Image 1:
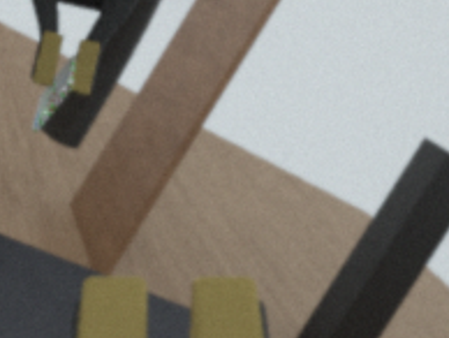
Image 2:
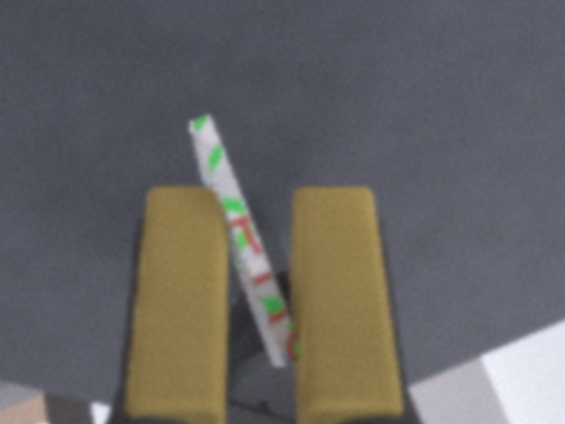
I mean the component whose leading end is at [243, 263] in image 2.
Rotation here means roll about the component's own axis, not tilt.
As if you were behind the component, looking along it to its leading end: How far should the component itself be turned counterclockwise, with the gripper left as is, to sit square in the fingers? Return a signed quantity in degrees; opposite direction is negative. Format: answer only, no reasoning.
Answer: -23.1
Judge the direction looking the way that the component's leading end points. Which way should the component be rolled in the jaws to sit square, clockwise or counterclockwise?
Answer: Clockwise
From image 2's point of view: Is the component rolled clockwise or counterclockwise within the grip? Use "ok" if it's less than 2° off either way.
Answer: Counterclockwise
